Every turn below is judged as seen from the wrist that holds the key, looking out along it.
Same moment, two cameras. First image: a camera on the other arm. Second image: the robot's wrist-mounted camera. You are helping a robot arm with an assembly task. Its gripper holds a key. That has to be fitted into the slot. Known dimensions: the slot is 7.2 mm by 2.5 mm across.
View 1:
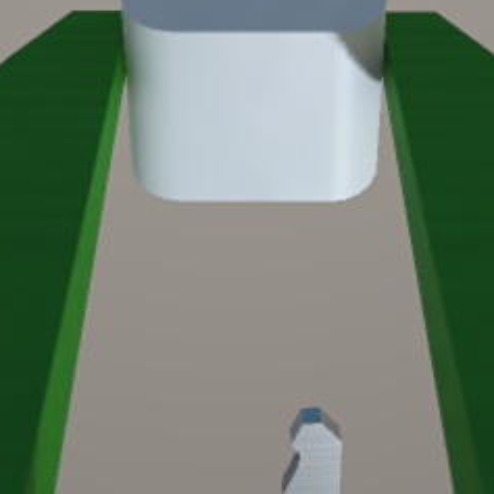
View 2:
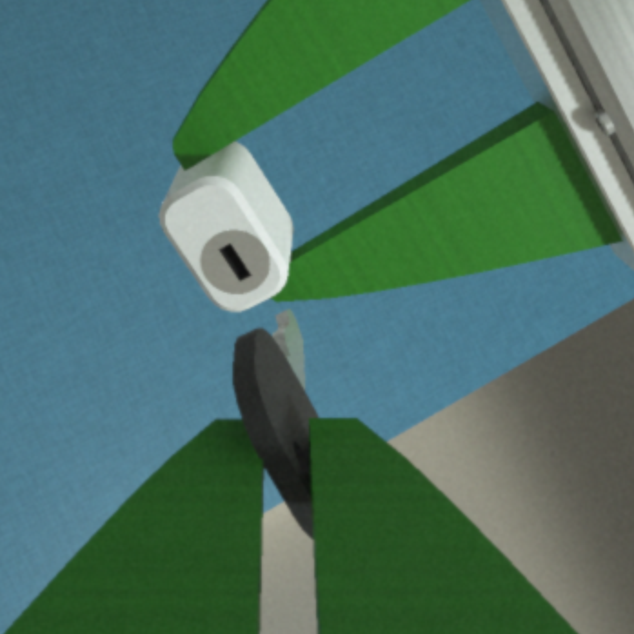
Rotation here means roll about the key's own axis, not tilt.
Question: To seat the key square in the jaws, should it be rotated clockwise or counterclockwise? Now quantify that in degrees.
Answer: clockwise, 26°
